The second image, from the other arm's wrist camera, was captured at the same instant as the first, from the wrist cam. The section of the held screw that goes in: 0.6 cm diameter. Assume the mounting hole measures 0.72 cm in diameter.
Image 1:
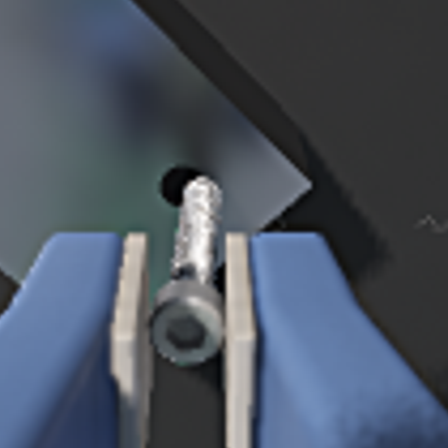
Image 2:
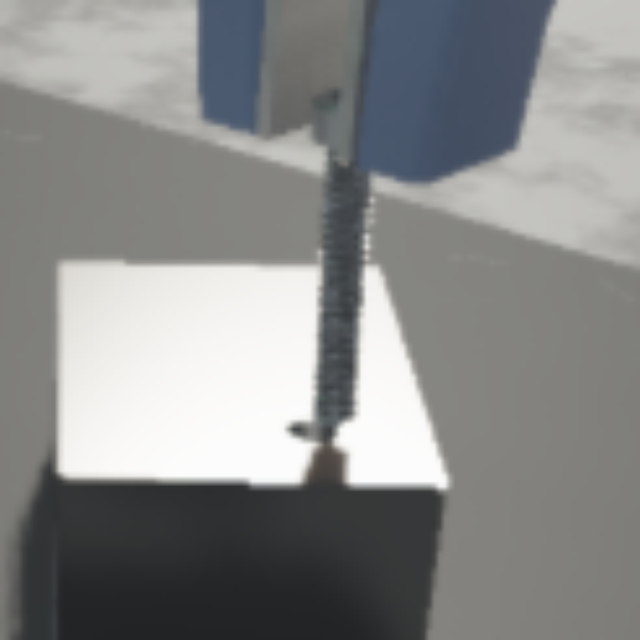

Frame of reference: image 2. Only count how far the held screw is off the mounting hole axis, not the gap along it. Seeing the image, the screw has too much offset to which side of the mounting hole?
The right
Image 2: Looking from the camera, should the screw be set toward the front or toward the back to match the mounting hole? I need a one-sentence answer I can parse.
It should be set toward the back.
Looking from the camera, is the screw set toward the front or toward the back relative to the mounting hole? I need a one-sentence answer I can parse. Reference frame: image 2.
It is set toward the front.
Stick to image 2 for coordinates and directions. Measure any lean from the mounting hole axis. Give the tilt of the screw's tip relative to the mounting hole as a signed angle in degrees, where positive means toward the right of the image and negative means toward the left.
+2°
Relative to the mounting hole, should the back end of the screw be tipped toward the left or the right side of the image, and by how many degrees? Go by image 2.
Toward the right side, 2 degrees
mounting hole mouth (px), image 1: [182, 187]
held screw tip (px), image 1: [203, 195]
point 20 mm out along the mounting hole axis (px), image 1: [180, 243]
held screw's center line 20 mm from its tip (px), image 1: [195, 253]
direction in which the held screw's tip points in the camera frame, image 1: [0.05, -0.49, 0.87]
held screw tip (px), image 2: [333, 417]
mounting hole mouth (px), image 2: [311, 430]
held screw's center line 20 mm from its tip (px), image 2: [342, 266]
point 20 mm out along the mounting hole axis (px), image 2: [326, 284]
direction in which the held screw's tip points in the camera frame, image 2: [0.05, 0.89, 0.45]
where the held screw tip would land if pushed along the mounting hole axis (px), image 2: [331, 439]
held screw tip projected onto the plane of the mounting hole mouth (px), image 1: [203, 187]
